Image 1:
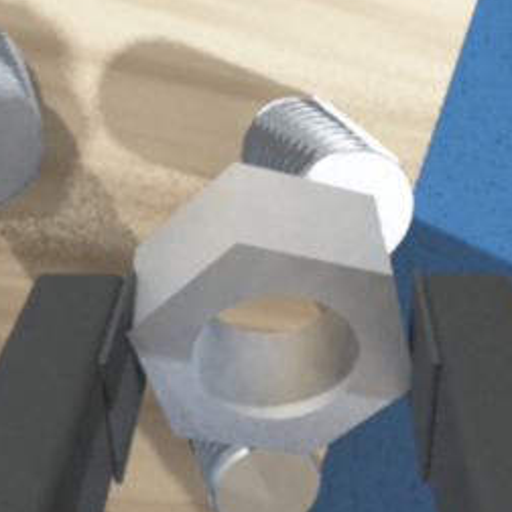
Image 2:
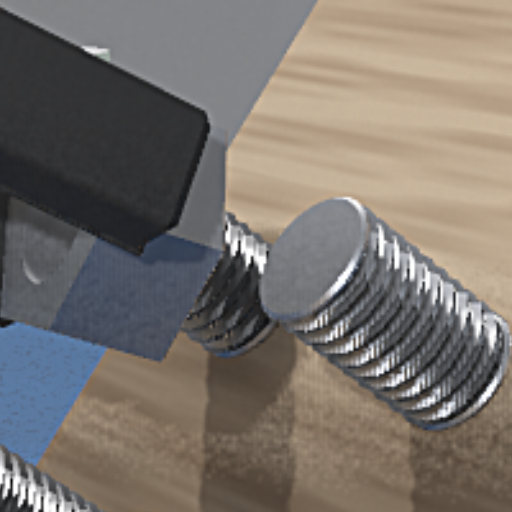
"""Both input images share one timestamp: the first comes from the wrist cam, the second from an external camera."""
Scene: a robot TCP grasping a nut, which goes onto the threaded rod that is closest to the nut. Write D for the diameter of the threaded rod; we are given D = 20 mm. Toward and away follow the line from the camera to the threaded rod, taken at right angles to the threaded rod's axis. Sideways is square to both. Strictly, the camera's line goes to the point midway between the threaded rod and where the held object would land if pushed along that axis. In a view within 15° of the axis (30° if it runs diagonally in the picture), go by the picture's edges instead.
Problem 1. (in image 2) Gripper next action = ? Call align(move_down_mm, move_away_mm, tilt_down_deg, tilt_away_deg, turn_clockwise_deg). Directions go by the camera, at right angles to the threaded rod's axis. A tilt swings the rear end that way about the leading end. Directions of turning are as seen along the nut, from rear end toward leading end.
align(-10.2, -12.6, -18, -5, 0)
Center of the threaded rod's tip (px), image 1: (354, 213)
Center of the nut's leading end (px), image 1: (270, 275)
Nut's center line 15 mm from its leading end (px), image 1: (275, 349)
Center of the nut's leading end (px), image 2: (167, 242)
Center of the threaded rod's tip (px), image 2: (309, 255)
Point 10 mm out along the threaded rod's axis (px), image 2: (259, 216)
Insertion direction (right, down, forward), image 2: [0.68, 0.47, 0.56]
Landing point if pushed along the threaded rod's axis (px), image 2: (224, 285)
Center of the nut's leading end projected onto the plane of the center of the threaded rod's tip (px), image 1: (250, 244)
